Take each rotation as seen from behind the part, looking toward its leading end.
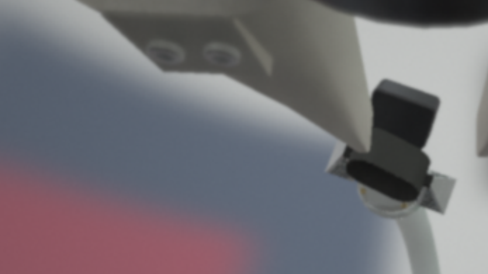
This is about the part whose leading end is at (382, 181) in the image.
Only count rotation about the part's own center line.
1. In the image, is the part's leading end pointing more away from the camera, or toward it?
Toward

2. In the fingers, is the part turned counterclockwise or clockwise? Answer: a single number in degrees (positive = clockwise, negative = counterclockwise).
-12.6

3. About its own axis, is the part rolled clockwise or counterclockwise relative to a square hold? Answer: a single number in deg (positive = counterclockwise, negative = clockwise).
+12.6
